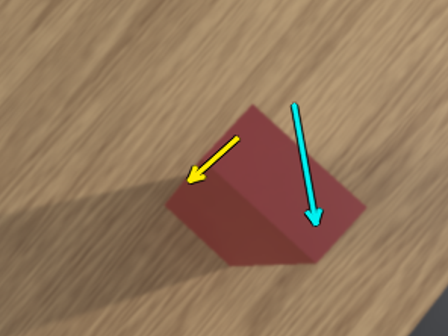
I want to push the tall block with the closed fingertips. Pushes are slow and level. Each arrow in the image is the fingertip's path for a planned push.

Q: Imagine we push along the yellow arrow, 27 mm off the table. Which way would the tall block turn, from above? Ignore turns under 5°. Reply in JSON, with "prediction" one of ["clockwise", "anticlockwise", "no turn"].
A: {"prediction": "anticlockwise"}
